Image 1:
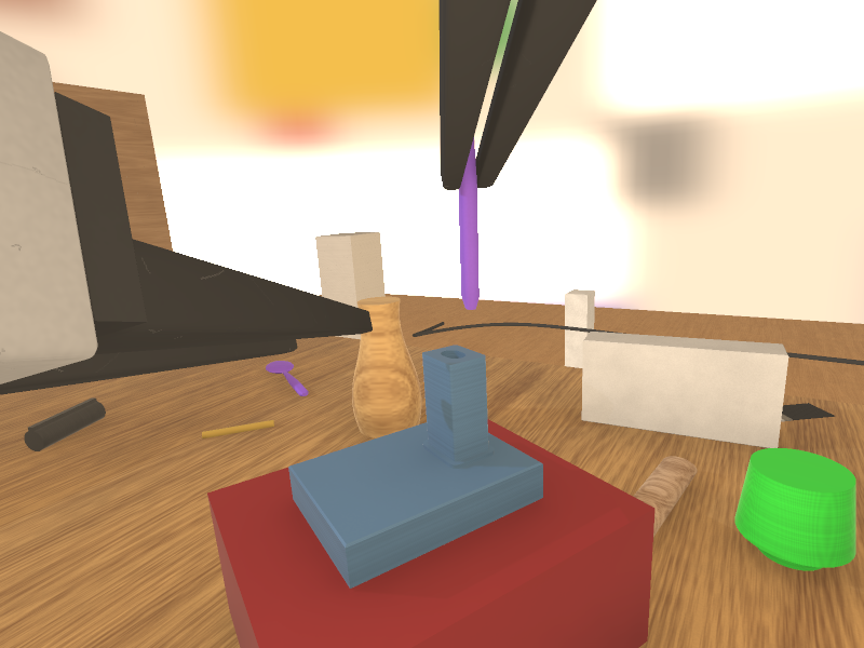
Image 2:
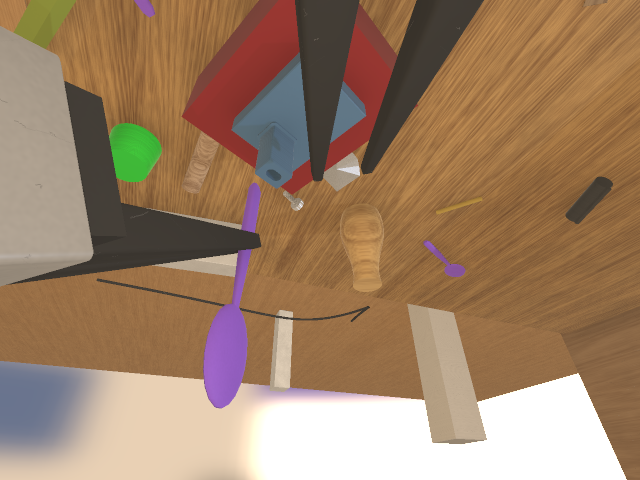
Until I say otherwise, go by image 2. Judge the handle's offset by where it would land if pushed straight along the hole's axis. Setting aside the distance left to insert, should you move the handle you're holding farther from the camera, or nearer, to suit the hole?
Farther
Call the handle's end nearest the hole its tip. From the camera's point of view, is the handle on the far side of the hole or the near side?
The near side
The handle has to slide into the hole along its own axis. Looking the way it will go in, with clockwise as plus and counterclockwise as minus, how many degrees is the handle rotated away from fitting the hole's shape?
+22°
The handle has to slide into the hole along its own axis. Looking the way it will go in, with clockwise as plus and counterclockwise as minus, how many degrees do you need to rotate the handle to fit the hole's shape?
-22°
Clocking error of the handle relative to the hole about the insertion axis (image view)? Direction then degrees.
CW 22 deg
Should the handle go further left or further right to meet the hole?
right
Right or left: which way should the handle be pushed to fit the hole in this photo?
It should be pushed to the right.
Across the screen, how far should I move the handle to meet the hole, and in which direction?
9.8 mm to the right
